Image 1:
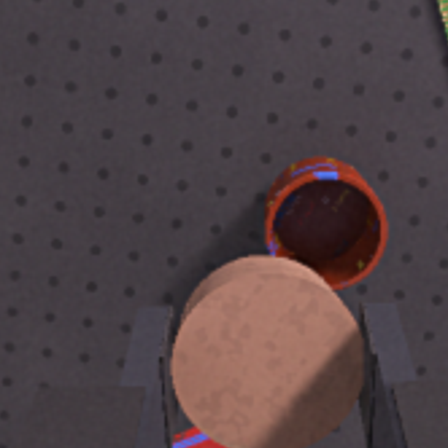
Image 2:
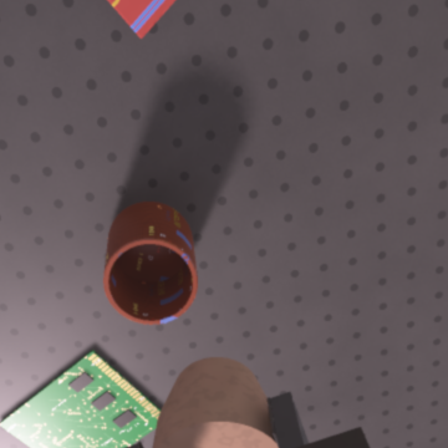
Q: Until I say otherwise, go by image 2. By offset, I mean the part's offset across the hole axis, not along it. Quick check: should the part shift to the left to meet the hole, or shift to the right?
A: It should shift to the left.
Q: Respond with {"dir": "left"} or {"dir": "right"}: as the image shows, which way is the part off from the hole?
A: {"dir": "right"}
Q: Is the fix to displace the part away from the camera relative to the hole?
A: Yes
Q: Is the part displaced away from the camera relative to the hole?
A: No
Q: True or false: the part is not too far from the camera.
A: True
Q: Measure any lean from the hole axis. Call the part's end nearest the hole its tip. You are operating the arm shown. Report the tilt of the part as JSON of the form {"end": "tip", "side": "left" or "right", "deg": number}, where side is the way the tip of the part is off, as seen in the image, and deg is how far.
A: {"end": "tip", "side": "right", "deg": 4}
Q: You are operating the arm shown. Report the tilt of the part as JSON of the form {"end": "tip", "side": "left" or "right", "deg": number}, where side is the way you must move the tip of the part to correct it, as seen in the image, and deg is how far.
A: {"end": "tip", "side": "left", "deg": 4}
